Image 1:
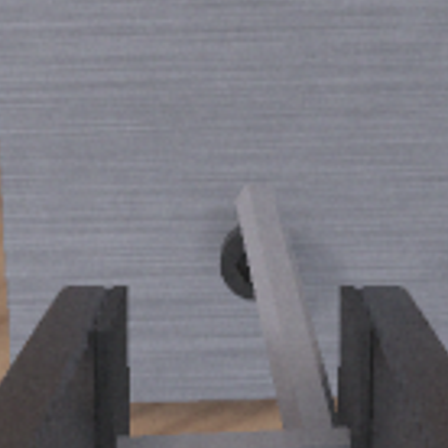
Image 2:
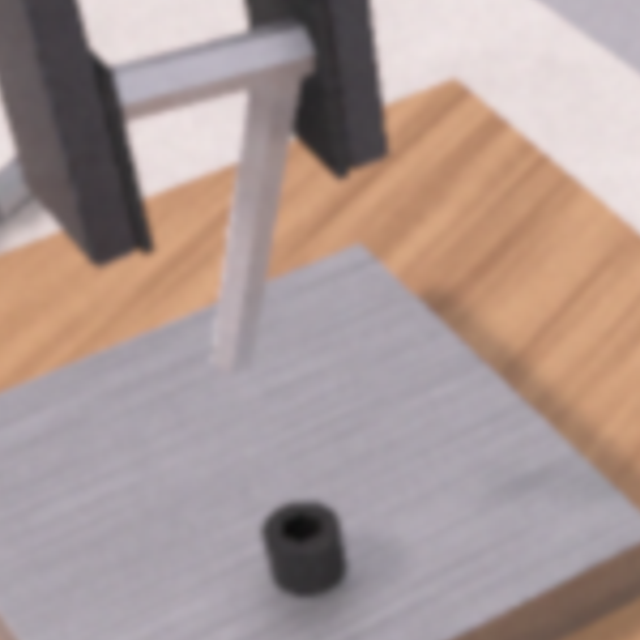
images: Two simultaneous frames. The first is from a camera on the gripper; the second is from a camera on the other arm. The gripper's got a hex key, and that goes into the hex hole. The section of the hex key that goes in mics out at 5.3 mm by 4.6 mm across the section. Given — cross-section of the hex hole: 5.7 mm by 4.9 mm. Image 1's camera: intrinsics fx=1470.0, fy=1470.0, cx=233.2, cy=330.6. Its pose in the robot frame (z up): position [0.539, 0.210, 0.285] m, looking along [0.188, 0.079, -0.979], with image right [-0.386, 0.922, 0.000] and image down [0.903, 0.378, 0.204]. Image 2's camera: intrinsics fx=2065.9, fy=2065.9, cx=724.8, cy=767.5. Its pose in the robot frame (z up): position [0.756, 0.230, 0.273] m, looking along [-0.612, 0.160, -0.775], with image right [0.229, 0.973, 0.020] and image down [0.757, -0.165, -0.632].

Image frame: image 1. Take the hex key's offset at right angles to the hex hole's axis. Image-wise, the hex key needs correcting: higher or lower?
Lower
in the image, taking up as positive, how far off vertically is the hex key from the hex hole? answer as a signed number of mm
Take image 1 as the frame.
+11 mm
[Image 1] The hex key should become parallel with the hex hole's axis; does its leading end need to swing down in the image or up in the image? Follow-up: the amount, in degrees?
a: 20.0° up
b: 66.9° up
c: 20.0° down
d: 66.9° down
c
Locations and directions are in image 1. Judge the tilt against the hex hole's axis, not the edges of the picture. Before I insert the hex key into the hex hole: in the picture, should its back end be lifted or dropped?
Lifted
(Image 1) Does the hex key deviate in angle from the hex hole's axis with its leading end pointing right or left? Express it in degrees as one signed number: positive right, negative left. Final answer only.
-5.4
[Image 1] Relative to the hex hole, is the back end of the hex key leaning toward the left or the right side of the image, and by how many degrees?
Toward the right side, 5.4 degrees
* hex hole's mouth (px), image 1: (256, 265)
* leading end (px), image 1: (257, 199)
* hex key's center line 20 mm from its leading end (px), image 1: (277, 284)
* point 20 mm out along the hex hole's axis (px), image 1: (259, 292)
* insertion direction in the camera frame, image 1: [0.00, -0.20, 0.98]
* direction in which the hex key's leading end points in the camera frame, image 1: [-0.09, -0.53, 0.85]
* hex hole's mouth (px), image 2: (300, 527)
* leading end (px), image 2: (231, 357)
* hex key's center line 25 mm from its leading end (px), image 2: (252, 221)
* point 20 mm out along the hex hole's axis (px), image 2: (276, 402)
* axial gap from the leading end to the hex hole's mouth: 19 mm
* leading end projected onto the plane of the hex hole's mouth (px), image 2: (257, 478)
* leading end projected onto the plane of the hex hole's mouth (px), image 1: (255, 181)
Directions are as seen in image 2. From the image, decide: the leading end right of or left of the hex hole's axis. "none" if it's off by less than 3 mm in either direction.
left
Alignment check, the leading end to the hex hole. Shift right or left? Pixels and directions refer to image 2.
right
